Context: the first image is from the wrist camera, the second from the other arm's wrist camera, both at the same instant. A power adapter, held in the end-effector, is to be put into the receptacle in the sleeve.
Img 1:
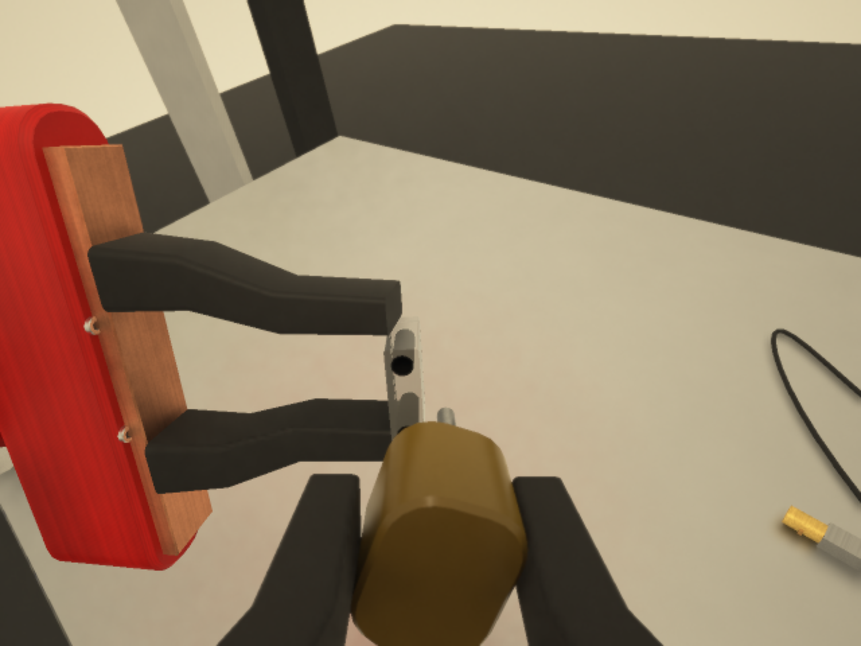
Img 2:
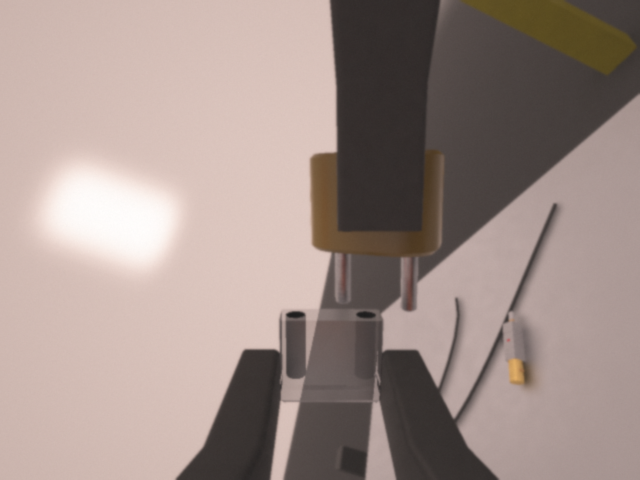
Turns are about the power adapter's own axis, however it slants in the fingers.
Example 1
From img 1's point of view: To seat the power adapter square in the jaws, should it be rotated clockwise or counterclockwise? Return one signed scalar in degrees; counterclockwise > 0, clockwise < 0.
18
